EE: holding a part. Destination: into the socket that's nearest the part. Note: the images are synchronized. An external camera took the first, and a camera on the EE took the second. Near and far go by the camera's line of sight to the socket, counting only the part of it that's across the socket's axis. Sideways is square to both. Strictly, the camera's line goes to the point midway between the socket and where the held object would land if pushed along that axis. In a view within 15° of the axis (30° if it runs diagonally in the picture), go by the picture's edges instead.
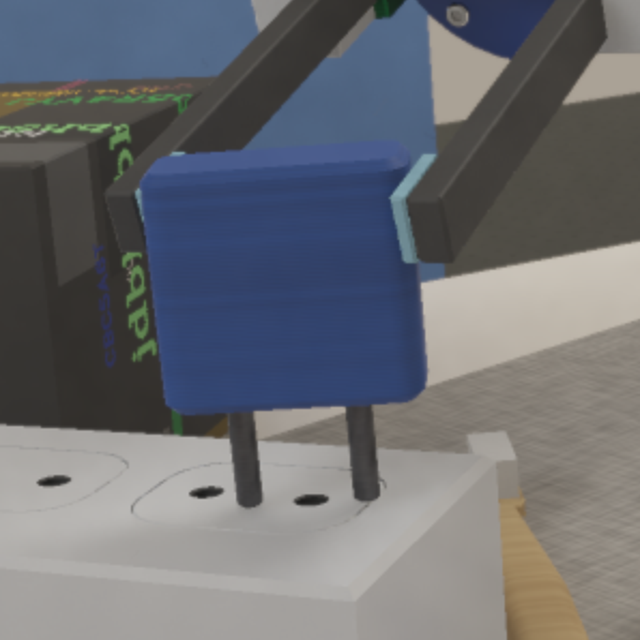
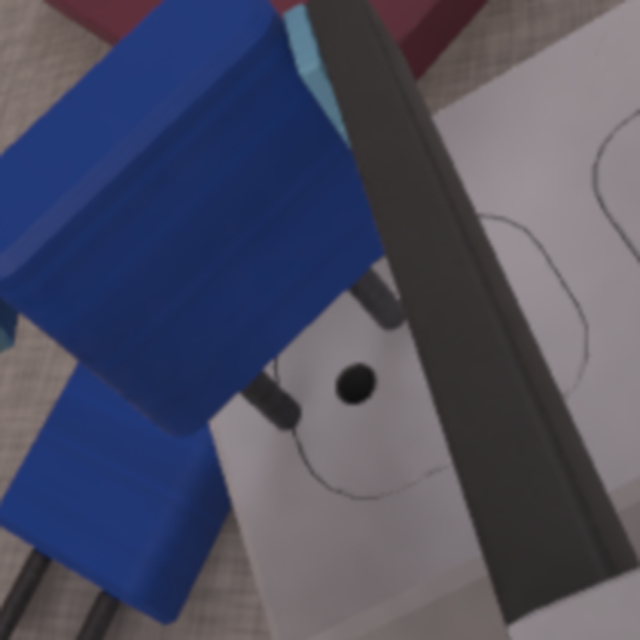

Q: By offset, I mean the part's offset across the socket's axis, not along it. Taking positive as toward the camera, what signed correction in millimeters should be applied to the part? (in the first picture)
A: -6.9 mm
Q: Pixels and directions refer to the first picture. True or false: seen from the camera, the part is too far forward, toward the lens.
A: True
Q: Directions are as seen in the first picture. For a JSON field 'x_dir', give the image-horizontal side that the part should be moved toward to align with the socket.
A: left
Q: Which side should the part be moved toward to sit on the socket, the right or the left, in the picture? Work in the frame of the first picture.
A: left
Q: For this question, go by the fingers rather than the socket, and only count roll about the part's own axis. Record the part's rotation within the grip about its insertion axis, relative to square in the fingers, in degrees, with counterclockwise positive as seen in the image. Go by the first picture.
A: +20.6°
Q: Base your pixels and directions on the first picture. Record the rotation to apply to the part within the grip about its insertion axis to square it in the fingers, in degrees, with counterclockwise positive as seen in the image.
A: -20.6°
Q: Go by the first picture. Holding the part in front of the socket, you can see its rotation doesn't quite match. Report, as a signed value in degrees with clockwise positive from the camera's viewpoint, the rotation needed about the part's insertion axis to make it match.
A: +18.1 degrees
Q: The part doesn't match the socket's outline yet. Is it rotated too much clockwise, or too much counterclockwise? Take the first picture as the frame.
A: It's rotated too much counterclockwise.
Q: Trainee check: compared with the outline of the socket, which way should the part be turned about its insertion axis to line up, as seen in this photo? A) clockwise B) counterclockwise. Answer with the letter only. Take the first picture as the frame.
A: A
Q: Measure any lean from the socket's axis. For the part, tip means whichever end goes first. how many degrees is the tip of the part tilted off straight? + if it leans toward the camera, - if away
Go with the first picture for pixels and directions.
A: -2.3°
